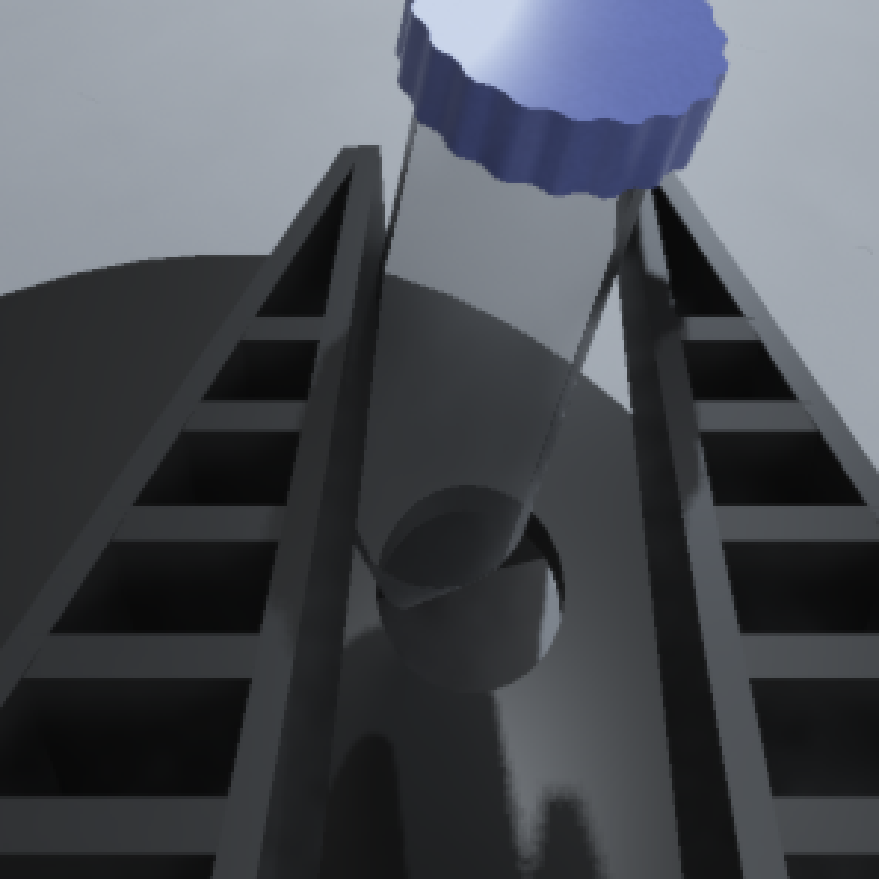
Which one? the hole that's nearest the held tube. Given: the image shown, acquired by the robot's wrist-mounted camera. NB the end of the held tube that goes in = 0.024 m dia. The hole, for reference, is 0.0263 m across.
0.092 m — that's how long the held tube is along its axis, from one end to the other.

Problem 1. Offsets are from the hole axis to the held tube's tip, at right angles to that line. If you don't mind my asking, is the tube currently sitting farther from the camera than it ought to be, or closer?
closer
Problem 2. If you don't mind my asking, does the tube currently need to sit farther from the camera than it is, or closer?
farther
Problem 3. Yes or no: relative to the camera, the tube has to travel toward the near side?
No
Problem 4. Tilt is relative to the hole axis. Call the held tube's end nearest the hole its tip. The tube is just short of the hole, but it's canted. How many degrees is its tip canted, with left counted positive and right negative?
+7°
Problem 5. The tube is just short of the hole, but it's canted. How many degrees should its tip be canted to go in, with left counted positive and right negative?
-7°
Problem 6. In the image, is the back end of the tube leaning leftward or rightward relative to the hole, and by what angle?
Rightward, 7°
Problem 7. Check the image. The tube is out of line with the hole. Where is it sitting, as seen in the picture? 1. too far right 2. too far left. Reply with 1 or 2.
2
